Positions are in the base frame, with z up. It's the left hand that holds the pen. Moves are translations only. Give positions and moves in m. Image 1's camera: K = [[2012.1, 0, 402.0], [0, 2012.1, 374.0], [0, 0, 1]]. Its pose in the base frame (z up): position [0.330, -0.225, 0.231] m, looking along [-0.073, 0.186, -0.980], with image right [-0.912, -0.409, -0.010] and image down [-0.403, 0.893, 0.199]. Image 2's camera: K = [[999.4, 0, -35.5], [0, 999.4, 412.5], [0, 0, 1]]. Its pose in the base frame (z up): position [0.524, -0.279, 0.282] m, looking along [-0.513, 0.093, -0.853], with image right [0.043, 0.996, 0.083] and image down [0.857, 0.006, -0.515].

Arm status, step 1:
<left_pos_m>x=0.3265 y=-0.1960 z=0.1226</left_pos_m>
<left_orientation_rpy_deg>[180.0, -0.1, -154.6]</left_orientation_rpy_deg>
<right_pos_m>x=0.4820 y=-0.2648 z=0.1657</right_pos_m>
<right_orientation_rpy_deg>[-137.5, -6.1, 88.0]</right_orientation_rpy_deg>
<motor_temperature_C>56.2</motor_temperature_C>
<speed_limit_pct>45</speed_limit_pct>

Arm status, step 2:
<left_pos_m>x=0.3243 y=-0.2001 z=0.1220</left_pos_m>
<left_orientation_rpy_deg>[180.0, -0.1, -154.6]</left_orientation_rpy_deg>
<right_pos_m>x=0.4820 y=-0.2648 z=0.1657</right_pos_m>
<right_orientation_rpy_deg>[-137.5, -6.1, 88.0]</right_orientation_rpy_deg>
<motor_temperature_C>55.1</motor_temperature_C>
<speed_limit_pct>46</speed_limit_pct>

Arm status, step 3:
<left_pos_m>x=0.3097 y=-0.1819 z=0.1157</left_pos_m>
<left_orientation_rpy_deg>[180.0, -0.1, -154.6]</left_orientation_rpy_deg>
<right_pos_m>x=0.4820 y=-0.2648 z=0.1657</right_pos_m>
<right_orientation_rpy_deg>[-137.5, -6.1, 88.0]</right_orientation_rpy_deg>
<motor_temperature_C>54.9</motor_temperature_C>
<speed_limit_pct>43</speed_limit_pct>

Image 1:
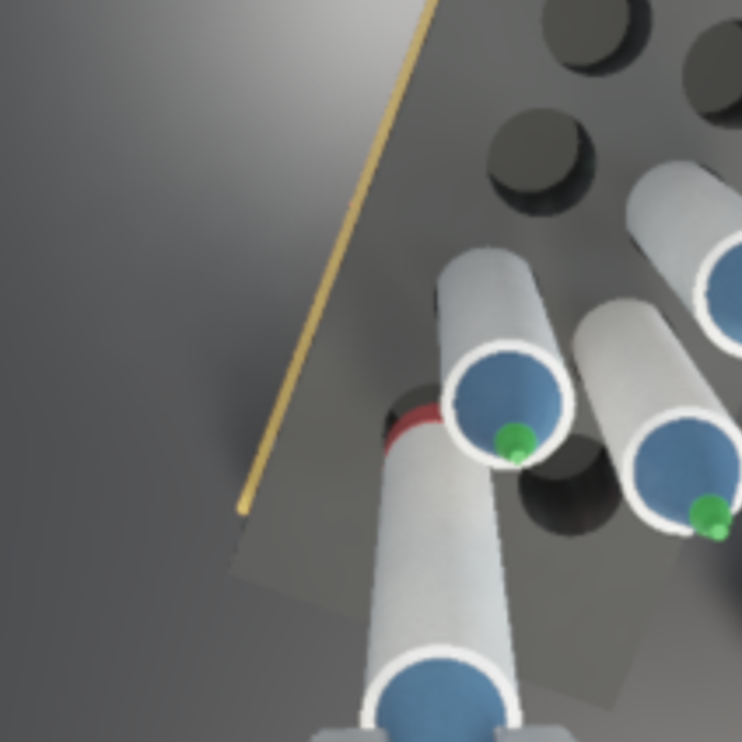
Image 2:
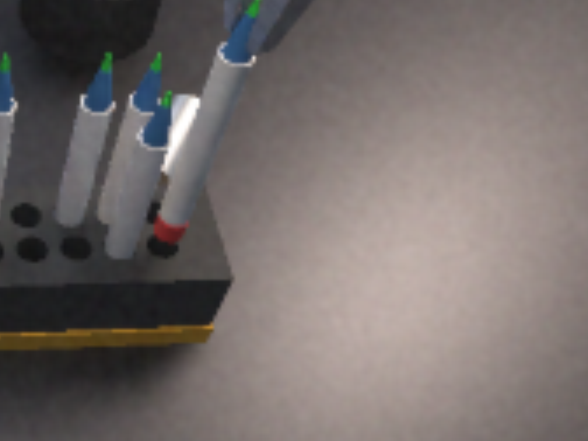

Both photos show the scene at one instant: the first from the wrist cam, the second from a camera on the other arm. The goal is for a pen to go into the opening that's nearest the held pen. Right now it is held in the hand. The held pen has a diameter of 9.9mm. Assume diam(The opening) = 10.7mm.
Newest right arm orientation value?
[-137.5, -6.1, 88.0]
